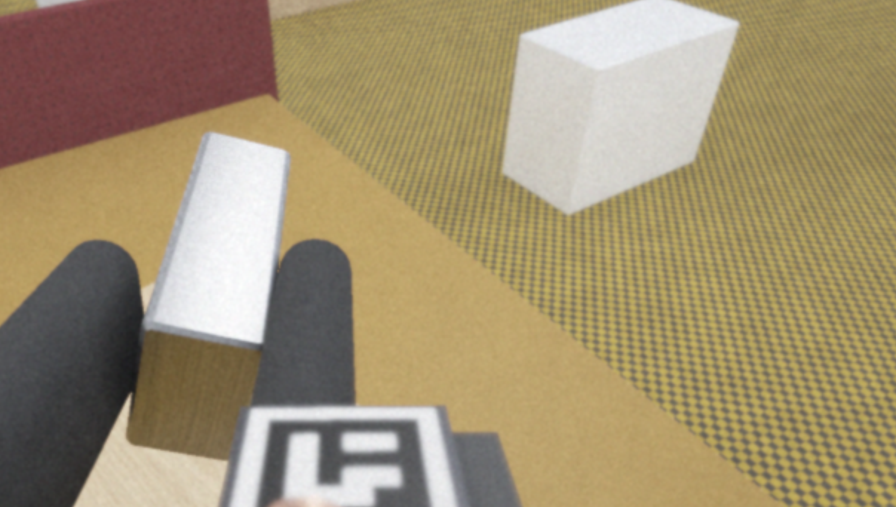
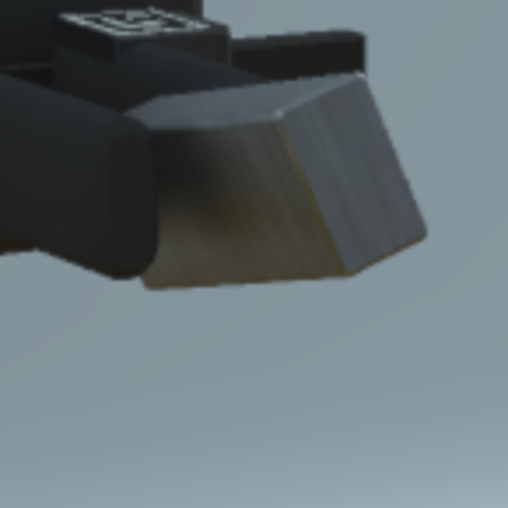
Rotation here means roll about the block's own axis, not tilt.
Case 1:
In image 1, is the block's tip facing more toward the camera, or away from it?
Away
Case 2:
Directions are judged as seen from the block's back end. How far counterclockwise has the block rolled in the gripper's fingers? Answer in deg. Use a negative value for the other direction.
-16.3
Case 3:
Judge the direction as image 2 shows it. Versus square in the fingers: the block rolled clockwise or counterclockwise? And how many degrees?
16.3° counterclockwise
